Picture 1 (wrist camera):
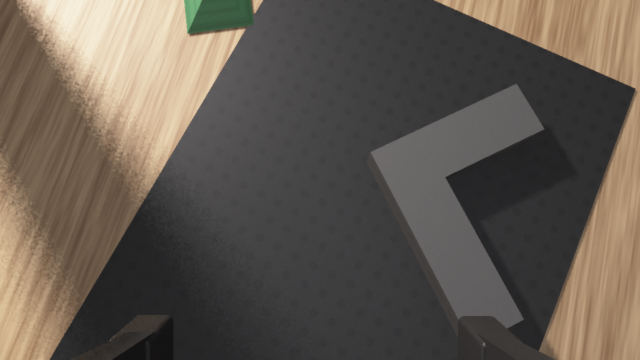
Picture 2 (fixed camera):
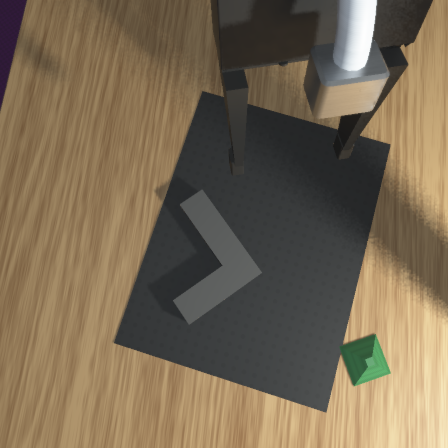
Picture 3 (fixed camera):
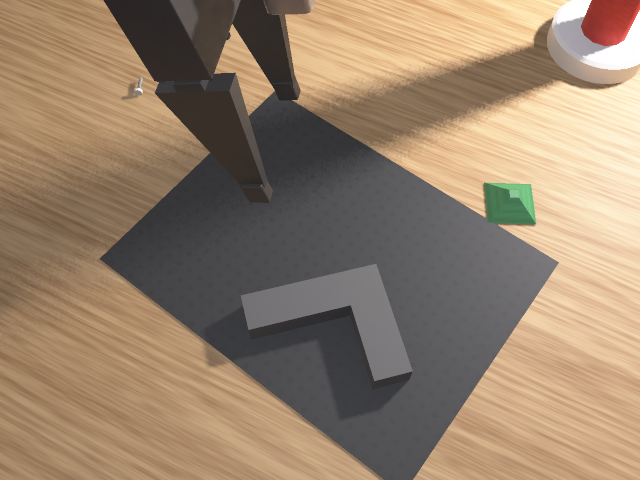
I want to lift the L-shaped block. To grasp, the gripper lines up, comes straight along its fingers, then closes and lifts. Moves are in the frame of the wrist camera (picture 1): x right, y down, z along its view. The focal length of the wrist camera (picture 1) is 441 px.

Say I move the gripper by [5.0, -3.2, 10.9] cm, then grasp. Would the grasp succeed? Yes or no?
Yes

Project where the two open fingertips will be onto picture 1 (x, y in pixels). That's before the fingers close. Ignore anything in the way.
[345, 198] and [488, 199]

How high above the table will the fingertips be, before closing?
0.8 cm
